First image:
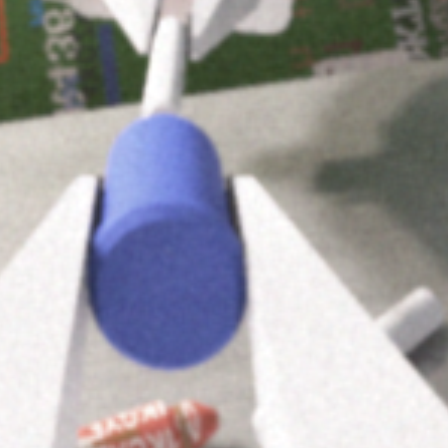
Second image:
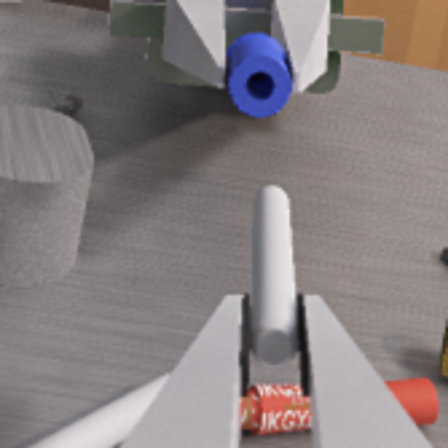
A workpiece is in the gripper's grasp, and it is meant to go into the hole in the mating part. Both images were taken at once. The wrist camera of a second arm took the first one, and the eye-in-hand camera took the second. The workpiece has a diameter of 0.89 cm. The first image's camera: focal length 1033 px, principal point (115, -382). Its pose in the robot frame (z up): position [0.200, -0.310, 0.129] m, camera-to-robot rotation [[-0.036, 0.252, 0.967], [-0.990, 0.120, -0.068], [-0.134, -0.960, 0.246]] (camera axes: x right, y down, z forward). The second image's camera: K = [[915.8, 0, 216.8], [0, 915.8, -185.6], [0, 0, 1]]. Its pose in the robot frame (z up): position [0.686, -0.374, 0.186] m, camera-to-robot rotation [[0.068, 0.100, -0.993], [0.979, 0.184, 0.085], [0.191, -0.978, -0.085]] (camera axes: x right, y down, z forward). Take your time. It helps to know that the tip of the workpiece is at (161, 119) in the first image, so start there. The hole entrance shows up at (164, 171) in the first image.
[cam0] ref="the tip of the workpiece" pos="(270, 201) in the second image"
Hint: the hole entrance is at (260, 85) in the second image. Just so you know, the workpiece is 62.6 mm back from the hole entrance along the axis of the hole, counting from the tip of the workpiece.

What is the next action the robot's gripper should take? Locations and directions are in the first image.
Swing the workpiece's tail end 3° left, pivoting on its tip. Shift the workpiece 1 mm right and 16 mm toward the camera. Then push it straight in.
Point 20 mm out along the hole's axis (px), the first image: (163, 124)
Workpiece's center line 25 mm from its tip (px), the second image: (271, 241)
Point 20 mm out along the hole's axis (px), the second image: (263, 99)
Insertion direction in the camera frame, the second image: [0.00, 0.09, 1.00]
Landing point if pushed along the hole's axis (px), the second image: (258, 136)
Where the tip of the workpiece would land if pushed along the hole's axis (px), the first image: (163, 265)

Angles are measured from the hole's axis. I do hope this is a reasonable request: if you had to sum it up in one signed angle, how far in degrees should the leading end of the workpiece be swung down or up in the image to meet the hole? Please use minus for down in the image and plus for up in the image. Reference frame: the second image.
-2°

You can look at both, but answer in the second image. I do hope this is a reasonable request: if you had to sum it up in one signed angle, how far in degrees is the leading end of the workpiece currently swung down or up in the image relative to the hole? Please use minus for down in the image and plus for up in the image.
+2°

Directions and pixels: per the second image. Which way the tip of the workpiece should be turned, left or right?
It should be turned to the left.

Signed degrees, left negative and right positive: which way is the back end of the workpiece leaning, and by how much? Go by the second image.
-3°
